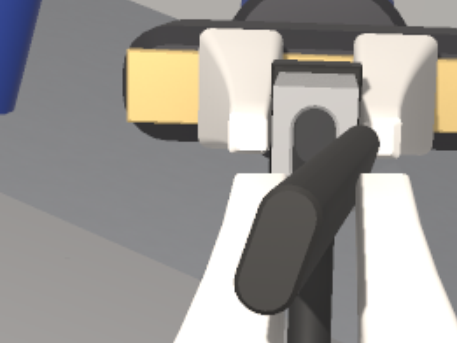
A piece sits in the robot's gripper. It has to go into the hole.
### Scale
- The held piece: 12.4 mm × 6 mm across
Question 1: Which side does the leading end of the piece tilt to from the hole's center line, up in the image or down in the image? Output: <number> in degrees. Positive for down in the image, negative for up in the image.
3.0

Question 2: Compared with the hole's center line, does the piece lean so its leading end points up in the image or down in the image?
Down

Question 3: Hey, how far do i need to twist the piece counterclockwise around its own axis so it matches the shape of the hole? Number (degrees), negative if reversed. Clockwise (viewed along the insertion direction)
17.6

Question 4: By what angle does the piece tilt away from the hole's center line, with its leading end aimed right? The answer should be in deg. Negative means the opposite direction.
5.6

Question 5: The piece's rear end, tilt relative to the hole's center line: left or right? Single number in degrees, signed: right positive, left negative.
-5.6

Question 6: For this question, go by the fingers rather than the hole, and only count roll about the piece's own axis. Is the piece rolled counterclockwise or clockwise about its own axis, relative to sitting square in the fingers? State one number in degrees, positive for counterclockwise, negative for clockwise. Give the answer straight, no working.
-19.5

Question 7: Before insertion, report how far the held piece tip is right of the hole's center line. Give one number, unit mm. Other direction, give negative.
6.3
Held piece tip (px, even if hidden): (353, 163)
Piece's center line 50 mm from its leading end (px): (322, 199)
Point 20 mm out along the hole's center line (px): (313, 166)
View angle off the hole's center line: 7.4 degrees
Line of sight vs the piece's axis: 6.6 degrees
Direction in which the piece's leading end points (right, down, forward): [0.12, -0.18, 0.98]

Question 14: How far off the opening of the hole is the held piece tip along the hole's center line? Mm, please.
Hard to tell when looking along the axis: roughly 6 to 29 mm. A side view would settle it.
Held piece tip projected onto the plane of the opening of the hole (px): (352, 152)
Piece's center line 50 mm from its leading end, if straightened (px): (363, 221)
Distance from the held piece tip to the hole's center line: 6.4 mm
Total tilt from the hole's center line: 6.4 degrees
